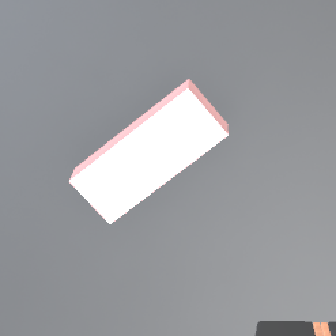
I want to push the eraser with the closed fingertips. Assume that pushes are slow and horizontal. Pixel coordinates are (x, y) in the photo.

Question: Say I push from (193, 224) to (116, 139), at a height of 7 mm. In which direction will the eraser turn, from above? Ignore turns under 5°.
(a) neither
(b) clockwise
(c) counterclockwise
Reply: b
